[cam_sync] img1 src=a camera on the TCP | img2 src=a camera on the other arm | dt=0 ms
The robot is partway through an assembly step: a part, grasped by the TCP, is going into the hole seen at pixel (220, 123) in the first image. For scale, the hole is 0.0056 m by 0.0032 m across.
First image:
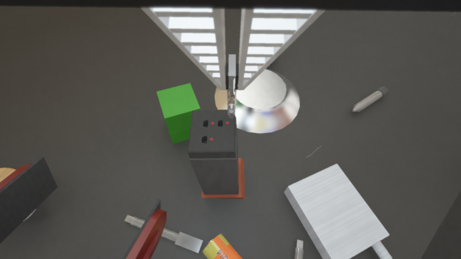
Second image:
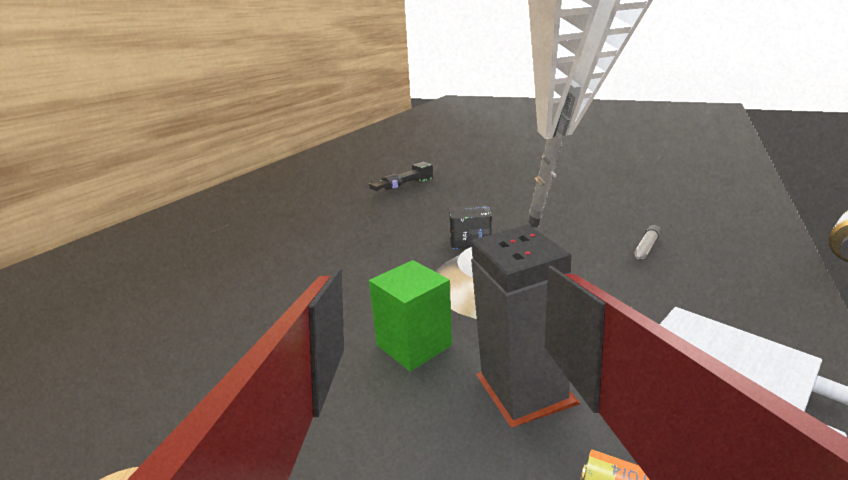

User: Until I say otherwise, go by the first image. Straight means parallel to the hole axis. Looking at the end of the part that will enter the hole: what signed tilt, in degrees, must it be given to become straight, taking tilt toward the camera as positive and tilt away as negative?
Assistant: 18.4°
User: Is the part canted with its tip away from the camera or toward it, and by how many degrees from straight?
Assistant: Tip away from the camera, 18.4°
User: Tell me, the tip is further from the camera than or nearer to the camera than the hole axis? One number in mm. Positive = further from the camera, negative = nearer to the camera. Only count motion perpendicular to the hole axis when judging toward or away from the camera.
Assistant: 3.5
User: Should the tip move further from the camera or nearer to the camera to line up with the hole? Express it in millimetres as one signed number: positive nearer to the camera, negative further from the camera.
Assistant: 3.5
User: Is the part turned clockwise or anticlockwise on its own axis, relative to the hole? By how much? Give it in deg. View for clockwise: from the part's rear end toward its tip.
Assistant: Hard to tell from this view: somewhere between 9.0 degrees clockwise and 19.0 degrees anticlockwise. I'd look again from closer, or from another side.
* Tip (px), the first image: (231, 114)
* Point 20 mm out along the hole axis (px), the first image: (217, 103)
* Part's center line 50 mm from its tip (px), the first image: (231, 80)
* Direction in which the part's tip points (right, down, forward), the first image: [0.00, 0.25, 0.97]
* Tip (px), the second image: (532, 224)
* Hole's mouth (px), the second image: (523, 238)
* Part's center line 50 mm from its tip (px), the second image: (560, 118)
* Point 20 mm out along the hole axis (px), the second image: (522, 194)
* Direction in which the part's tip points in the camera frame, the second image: [-0.03, 0.72, 0.69]
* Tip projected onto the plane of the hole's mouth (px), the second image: (532, 230)
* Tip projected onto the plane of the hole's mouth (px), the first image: (231, 117)
